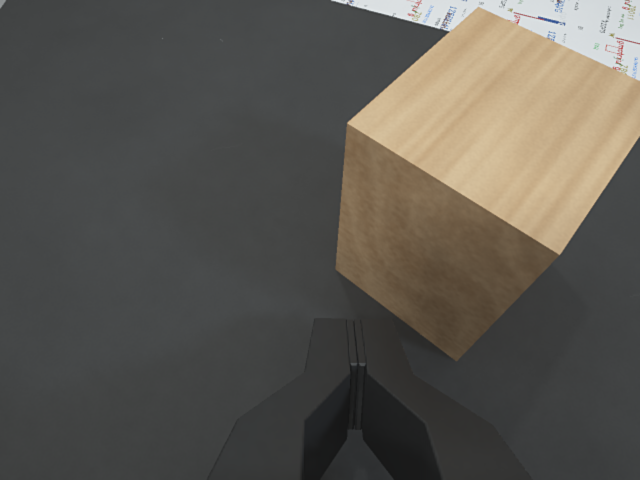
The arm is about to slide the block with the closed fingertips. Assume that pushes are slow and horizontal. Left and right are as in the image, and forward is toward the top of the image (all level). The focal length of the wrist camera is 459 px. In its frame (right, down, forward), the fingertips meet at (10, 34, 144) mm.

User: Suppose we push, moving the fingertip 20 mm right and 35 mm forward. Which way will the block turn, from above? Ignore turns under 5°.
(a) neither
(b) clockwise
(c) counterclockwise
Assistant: b

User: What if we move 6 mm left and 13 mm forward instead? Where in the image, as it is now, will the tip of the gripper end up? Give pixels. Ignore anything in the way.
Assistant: (333, 309)
